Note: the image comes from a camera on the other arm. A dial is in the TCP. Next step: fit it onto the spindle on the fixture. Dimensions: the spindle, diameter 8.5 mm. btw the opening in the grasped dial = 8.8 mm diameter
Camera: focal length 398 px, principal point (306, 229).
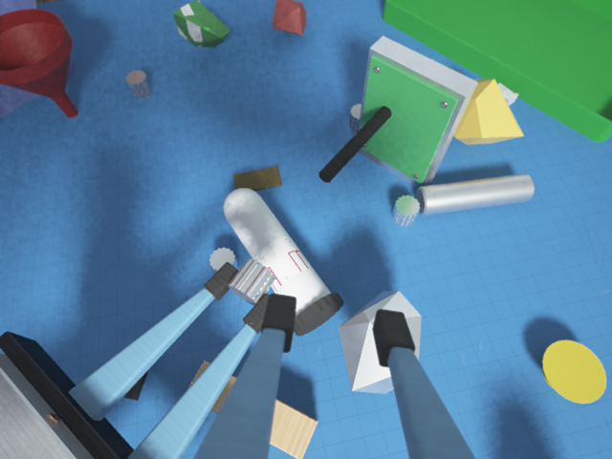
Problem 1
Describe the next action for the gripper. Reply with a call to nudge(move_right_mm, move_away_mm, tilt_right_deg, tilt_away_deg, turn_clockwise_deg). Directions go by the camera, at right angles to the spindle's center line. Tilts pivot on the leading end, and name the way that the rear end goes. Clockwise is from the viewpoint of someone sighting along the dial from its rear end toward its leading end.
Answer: nudge(-8.6, 21.0, -6, 3, 0)
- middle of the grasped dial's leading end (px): (261, 269)
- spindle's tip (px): (323, 178)
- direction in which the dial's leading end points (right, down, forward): [0.53, -0.75, 0.38]
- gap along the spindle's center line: 68 mm
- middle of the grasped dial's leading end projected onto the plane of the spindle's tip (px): (347, 175)
